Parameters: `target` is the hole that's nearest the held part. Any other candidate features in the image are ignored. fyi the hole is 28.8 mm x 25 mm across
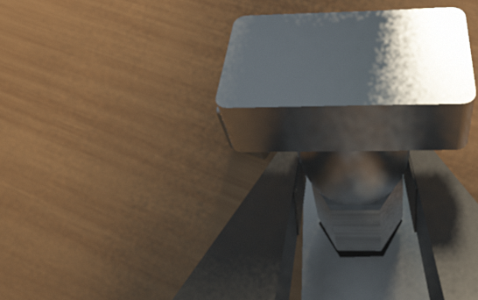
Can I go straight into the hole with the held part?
No. Swing the held part's back end 6° toward the viewer, pivoting on its bottom. Twist it 3° anticlockwise, as seen from its back end. Then push it straight in.
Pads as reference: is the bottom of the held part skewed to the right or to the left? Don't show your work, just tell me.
Right
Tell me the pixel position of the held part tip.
(360, 219)
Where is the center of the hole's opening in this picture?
(360, 222)
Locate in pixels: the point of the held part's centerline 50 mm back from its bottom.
(351, 125)
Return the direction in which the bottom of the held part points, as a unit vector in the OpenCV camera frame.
[0.10, 0.62, 0.78]
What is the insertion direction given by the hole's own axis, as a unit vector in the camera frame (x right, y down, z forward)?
[0.08, 0.54, 0.84]
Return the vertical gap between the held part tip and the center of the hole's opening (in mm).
2.3 mm
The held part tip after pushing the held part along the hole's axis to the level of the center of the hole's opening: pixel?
(360, 221)
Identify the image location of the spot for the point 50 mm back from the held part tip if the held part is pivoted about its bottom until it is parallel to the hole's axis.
(355, 140)
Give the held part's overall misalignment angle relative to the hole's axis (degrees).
6°
